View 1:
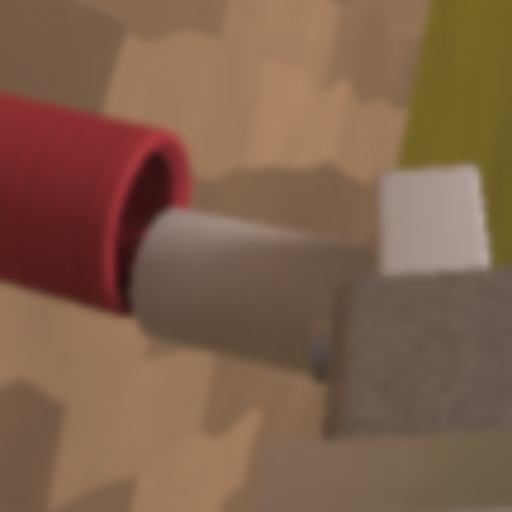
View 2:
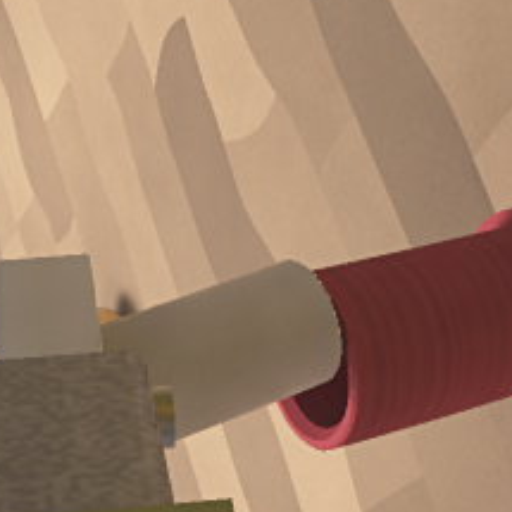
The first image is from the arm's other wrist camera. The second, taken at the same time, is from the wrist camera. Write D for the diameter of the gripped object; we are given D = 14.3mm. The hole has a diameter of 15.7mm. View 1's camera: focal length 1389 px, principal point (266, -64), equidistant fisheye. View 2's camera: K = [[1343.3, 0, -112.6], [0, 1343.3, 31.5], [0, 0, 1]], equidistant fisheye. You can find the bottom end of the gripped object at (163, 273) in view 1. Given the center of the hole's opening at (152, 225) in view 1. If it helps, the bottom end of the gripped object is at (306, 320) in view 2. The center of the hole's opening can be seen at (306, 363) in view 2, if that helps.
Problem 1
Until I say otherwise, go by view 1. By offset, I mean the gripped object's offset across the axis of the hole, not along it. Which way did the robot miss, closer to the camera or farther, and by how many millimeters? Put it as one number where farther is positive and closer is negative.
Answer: +4.1 mm
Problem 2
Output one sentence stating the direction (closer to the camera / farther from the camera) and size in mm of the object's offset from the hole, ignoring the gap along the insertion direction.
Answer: The object is 4.1 mm farther from the camera.
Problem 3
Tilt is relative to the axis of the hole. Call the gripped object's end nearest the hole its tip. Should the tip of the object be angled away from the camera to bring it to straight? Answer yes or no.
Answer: no
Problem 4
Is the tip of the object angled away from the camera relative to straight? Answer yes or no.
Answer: yes
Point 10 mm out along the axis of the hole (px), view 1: (239, 247)
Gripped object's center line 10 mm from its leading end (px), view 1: (245, 291)
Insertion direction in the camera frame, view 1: [-0.93, -0.15, 0.34]
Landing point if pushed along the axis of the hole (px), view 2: (314, 318)
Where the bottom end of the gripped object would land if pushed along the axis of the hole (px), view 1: (155, 271)
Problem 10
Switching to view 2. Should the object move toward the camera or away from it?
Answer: away
